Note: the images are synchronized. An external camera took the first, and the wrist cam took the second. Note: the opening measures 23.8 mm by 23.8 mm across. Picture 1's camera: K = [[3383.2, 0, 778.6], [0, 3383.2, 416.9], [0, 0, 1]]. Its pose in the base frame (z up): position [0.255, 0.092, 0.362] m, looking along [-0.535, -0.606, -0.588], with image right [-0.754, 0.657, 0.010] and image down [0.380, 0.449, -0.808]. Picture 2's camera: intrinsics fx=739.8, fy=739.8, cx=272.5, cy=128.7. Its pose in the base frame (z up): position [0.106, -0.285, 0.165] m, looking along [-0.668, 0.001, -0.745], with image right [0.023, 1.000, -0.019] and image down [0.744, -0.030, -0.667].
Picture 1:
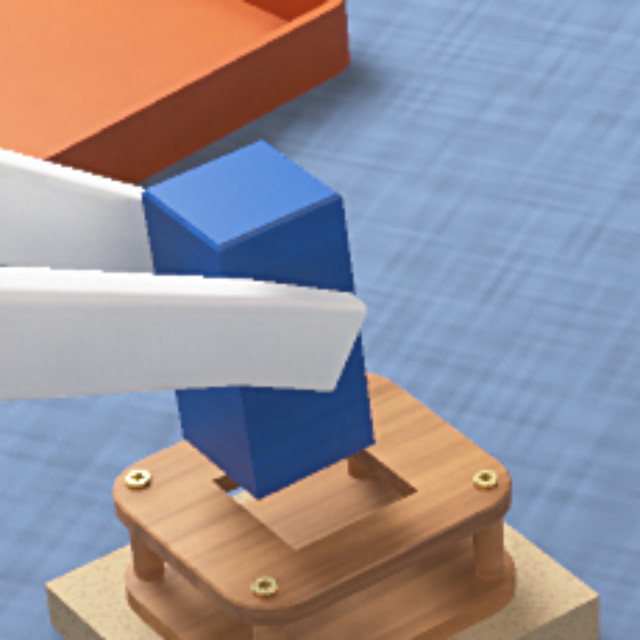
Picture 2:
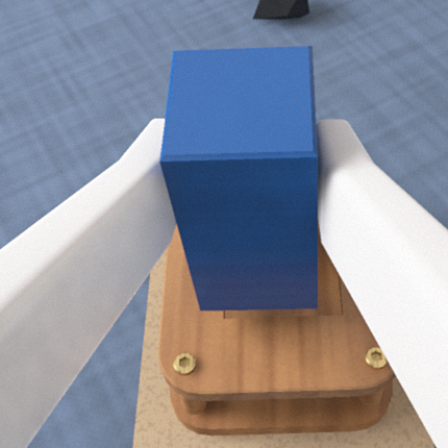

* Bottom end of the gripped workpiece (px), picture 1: [279, 444]
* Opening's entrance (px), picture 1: [315, 485]
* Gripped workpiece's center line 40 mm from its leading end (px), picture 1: [247, 235]
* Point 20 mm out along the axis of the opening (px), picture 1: [306, 385]
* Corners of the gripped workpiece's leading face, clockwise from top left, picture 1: [189, 441], [298, 390], [370, 446], [259, 500]
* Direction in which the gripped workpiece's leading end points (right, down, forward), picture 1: [0.04, 0.81, 0.59]
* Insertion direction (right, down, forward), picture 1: [-0.01, 0.81, 0.59]
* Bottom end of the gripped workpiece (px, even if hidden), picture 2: [259, 259]
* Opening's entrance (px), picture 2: [281, 264]
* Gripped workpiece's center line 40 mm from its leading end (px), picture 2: [244, 131]
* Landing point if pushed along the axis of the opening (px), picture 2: [261, 279]
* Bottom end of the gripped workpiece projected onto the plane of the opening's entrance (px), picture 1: [283, 481]
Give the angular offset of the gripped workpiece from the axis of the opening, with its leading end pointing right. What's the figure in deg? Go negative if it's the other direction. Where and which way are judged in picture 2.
1.7
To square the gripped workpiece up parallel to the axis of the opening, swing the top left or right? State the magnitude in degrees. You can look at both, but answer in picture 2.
Right, 1.7°
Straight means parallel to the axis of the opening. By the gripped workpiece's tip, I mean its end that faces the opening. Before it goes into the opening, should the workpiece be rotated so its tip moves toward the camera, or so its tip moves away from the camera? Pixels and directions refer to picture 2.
It should be rotated so its tip moves toward the camera.
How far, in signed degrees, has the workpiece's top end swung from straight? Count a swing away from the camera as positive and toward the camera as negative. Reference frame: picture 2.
-2.0°
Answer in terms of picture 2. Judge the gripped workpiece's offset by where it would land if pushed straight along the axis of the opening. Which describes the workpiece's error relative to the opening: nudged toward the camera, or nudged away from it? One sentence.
It's nudged toward the camera.
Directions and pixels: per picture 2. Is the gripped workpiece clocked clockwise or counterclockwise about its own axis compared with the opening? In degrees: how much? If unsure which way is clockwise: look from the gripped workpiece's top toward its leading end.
Clockwise, 1.4°
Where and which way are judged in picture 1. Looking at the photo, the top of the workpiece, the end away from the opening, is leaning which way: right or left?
left
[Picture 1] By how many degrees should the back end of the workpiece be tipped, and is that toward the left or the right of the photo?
2.6°, toward the right.
